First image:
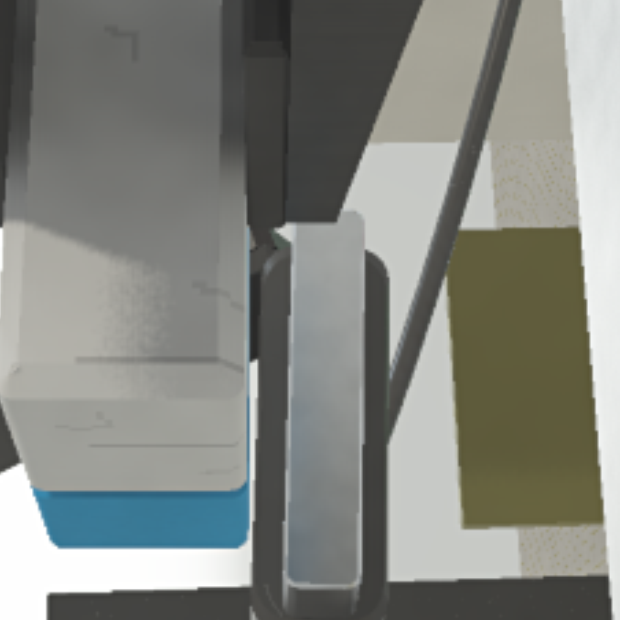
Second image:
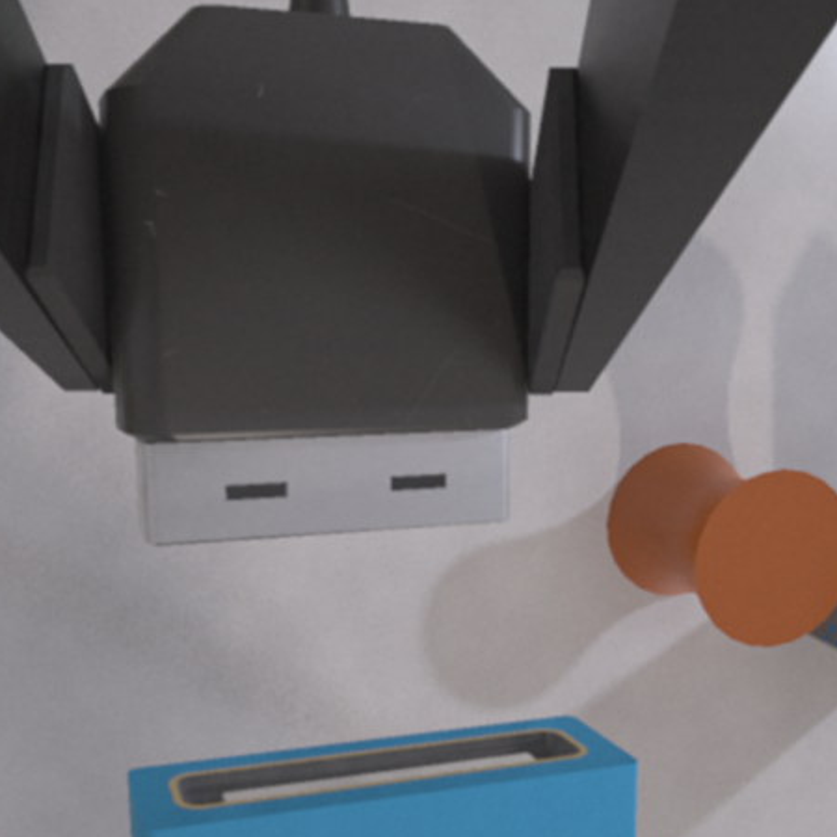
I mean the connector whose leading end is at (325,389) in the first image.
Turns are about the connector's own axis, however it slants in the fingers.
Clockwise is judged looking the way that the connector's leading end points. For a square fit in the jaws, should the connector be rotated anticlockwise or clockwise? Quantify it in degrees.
clockwise, 20 degrees
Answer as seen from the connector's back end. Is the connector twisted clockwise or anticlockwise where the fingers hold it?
anticlockwise
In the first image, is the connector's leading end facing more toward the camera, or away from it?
toward
